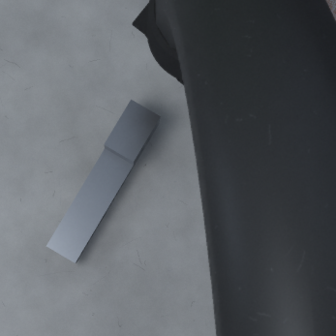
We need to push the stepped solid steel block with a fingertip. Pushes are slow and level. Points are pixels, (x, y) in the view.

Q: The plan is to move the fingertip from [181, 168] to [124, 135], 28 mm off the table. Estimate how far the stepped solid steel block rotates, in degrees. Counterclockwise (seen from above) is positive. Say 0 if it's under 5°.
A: 18
